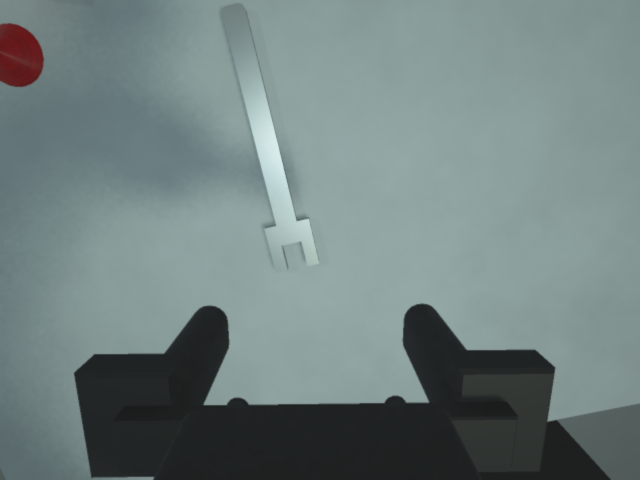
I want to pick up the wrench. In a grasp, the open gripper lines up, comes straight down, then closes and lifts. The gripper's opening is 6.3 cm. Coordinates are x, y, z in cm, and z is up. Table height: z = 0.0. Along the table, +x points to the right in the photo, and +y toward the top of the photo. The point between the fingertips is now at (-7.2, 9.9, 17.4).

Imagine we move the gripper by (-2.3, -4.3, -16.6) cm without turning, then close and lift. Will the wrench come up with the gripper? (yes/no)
no

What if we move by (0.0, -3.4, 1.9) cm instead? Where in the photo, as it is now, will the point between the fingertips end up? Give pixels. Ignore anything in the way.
(316, 448)

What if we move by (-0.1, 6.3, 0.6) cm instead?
(313, 152)

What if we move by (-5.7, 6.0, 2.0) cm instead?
(107, 163)

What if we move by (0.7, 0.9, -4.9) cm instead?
(329, 267)
